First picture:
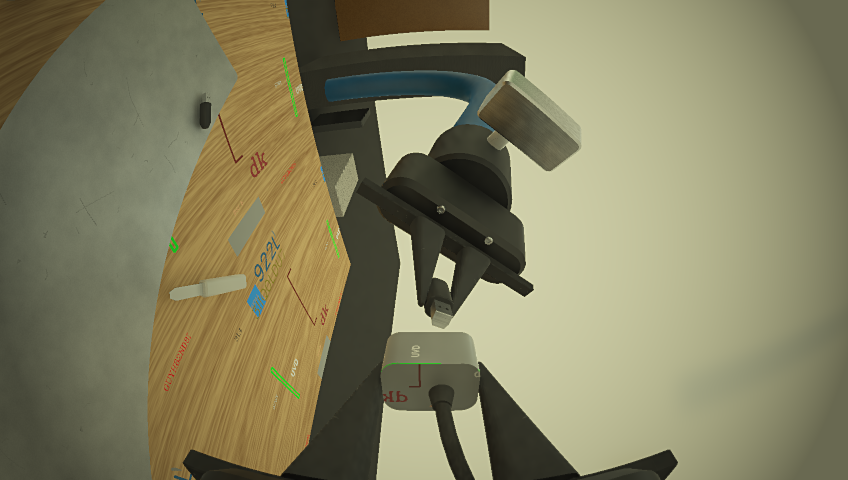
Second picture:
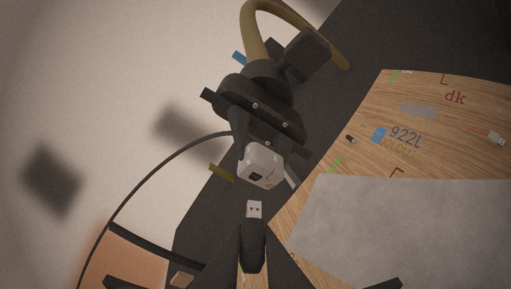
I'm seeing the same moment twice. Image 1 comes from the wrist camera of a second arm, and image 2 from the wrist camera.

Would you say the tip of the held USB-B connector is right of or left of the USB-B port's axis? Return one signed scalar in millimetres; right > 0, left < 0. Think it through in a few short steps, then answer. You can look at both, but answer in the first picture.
Leading end at [441, 320], USB-B port at [439, 356]
Gap along the axis ≈ 22.9 mm
Pushed straight in, it lands at [443, 353]
Its miss has a component of 3.4 px right
Scale that way ≈ 2.71 px/mm
Offset = 3.4 / 2.71 = 1.3 mm
Answer: 1.3
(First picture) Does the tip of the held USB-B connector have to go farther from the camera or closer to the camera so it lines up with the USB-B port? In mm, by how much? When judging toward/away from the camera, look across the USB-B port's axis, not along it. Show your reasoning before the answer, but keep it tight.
The first picture: leading end at [441, 320], USB-B port at [439, 356]
The second picture: leading end at [253, 203], USB-B port at [254, 177]
Let g be the gap along the axis, d the offset away from the first picture's camera, and s the offset to the right in the first picture
s ≈ 1.3 mm
In the first picture it looks 15.7 mm out along the axis: 0.62 g - 0.78 d + 0.01 s = 15.7
In the second picture it looks 15.8 mm out along the axis: 0.75 g + 0.53 d - 0.38 s = 15.8
Solving: g = 23.0 mm, d = -1.8 mm
Answer: farther, 1.8 mm
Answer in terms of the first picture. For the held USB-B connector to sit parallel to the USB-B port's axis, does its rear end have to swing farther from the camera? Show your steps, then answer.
Leading end at [441, 320]
30 mm back along its center line: [436, 293]
If it were straight, that would be at [439, 289]
The difference has a component of 3.0 px farther from the camera
At about 1.72 px/mm, that's 3.0 / 1.72 = 1.7 mm
Its rear end leans asin(1.7 / 30) = 3° that way, so its leading end points closer to the camera
Answer: no
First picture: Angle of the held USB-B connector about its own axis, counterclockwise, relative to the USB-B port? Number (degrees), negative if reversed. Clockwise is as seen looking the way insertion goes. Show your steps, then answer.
Across its leading end, its midline runs from [432, 317] to [449, 323]
Matched to the USB-B port, that would run from [432, 321] to [450, 320]
So it's rolled about 23° counterclockwise
Answer: 23
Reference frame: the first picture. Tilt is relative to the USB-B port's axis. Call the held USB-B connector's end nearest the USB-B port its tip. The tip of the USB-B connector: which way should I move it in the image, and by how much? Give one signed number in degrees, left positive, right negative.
3°
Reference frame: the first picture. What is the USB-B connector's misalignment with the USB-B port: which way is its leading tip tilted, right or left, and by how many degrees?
Right, 3 degrees
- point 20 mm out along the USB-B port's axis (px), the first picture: [438, 327]
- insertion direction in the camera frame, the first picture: [0.00, 0.31, -0.95]
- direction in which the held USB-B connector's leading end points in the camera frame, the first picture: [0.06, 0.25, -0.97]
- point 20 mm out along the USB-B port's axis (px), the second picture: [253, 201]
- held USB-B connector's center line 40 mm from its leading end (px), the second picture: [251, 269]
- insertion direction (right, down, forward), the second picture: [0.02, -0.64, 0.77]
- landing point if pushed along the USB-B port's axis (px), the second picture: [255, 174]
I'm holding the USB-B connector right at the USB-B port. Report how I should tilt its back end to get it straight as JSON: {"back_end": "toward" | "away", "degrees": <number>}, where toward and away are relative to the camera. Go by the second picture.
{"back_end": "toward", "degrees": 5}
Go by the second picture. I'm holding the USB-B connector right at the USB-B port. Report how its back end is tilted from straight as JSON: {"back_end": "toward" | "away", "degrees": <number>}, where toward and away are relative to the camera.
{"back_end": "away", "degrees": 5}
